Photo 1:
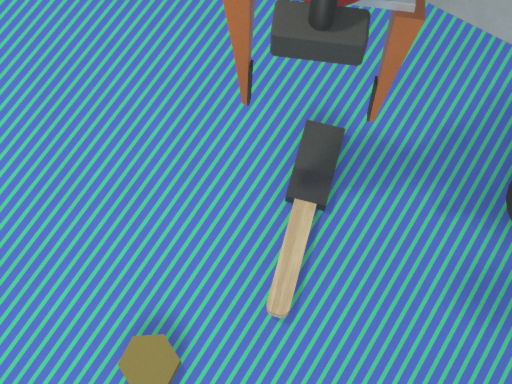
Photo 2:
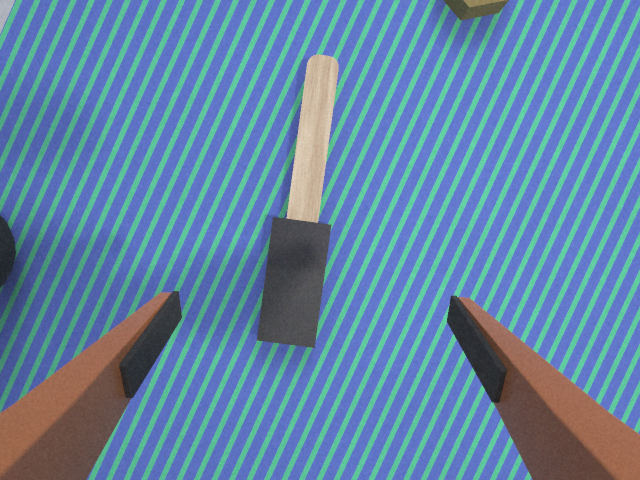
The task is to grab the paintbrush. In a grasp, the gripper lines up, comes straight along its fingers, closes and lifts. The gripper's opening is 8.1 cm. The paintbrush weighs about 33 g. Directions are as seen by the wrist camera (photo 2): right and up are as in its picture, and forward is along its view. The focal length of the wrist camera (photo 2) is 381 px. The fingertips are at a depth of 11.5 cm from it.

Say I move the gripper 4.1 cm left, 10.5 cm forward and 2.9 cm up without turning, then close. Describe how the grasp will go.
A finger hits the paintbrush on the way in.

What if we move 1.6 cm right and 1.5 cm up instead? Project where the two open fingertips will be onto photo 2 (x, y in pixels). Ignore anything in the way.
(232, 253) and (499, 257)

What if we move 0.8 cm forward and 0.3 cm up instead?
(189, 291) and (440, 295)

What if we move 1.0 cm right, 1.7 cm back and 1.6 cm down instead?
(193, 377) and (508, 382)

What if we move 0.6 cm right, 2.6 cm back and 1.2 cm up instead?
(167, 272) and (511, 277)

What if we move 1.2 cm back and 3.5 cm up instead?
(164, 181) and (463, 187)

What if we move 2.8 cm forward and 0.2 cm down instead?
(208, 296) and (423, 300)

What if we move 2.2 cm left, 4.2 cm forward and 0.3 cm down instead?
(164, 293) and (360, 296)

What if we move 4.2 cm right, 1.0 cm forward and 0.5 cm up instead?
(320, 284) and (565, 288)
